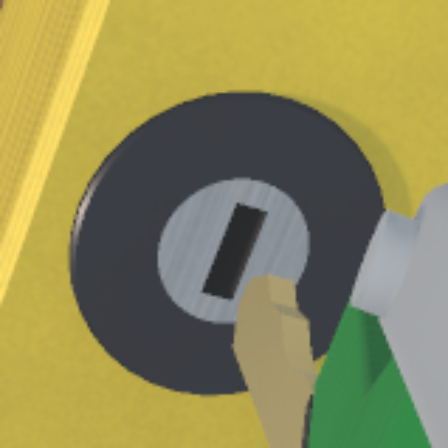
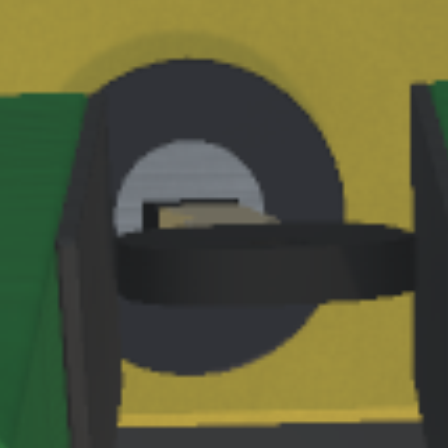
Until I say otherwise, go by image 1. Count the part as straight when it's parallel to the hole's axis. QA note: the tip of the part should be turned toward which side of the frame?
Left

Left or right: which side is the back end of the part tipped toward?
Left

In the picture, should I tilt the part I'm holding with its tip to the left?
Yes

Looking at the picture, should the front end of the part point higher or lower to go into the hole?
lower

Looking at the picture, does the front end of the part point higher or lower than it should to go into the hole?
higher

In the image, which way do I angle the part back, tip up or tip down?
Tip down

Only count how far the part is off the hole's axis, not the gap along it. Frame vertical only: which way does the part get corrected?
Toward the top

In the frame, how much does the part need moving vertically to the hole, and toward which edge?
0.7 mm, toward the top edge
